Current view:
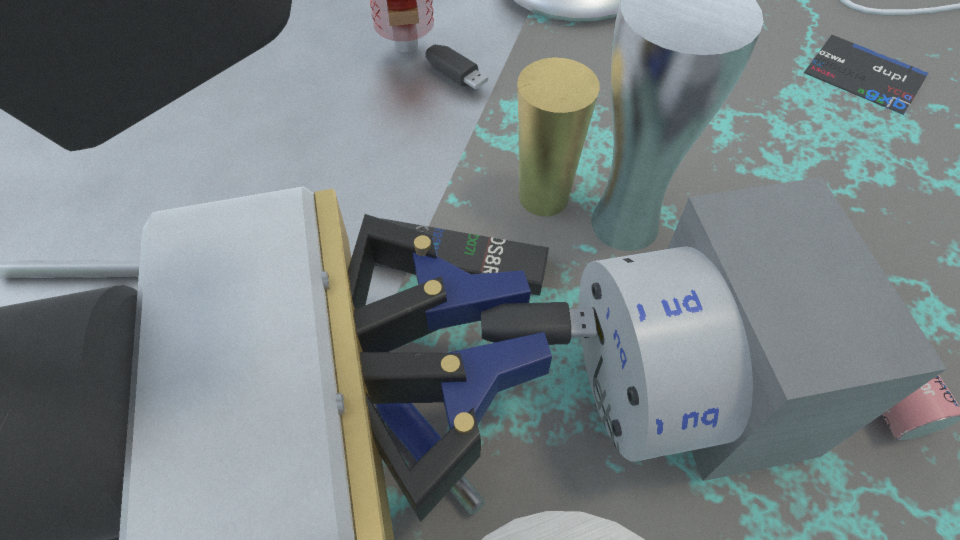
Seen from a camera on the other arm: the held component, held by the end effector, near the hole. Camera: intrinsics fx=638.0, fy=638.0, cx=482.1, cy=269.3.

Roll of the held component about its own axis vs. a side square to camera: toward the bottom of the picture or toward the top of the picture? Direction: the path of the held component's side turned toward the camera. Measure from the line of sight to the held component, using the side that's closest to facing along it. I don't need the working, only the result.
Up

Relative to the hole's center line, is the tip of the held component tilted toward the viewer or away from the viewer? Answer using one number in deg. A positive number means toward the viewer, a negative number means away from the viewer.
5

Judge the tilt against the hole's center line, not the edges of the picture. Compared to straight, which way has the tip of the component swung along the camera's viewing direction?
Toward the camera

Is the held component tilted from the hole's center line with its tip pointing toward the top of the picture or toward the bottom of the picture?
Down

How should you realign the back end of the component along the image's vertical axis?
Tilt it down
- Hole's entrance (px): [597, 325]
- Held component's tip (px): [595, 322]
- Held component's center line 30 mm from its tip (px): [482, 325]
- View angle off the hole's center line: 74 deg
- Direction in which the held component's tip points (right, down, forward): [1.00, -0.03, 0.01]
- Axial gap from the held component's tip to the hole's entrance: 1 mm
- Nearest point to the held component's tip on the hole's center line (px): [595, 326]
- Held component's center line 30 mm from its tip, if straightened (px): [484, 341]
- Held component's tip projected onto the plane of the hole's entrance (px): [597, 321]
